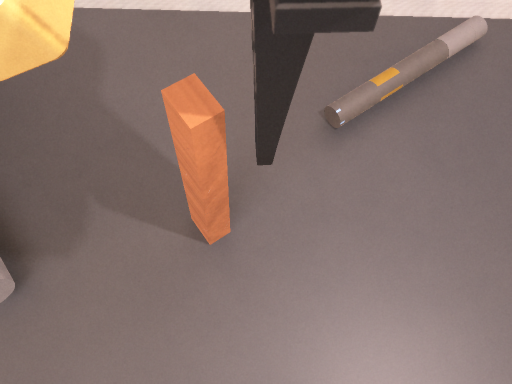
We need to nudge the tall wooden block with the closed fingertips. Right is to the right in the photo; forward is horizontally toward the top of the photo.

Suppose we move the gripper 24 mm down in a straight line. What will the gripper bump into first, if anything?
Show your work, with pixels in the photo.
Path of the gripper's tip: (263, 155) to (261, 180)
Height above the table: 79 mm to 56 mm
Nothing is in the way.
Answer: Nothing
